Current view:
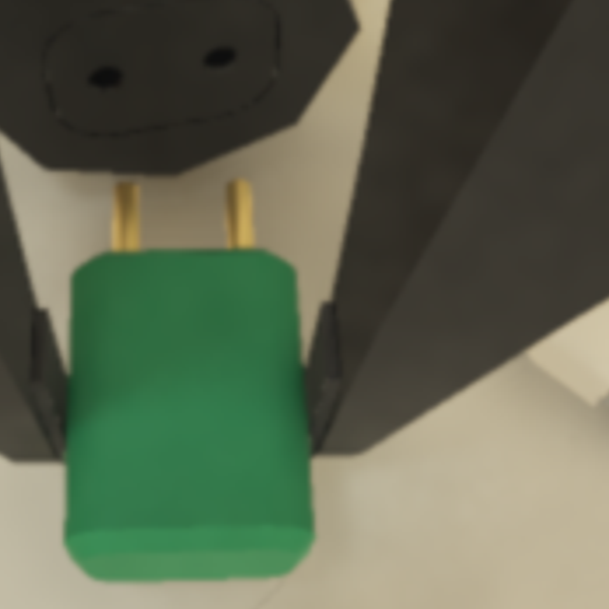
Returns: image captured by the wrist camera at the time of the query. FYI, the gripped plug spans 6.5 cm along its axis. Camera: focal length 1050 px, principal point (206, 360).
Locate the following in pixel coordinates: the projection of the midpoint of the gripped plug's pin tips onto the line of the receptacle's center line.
(178, 137)
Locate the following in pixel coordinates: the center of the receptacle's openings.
(163, 69)
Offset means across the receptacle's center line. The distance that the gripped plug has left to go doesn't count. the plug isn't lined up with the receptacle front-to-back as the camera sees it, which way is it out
back, away from the camera
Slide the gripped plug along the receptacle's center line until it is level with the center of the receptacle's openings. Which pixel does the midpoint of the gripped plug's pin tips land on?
(167, 121)
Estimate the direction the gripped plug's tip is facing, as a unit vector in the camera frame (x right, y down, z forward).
[-0.03, -0.92, 0.40]
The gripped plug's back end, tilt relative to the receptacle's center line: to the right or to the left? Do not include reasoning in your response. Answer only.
left
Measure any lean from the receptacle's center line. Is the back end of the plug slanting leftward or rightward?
It slants leftward.
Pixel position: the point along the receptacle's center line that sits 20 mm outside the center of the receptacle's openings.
(186, 170)
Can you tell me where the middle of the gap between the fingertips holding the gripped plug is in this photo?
(187, 429)
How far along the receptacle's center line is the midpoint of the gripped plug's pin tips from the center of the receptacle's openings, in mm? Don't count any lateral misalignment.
14 mm
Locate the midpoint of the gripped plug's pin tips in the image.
(181, 185)
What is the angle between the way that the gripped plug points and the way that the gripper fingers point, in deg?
90
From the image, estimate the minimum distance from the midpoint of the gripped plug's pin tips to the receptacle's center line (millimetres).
14
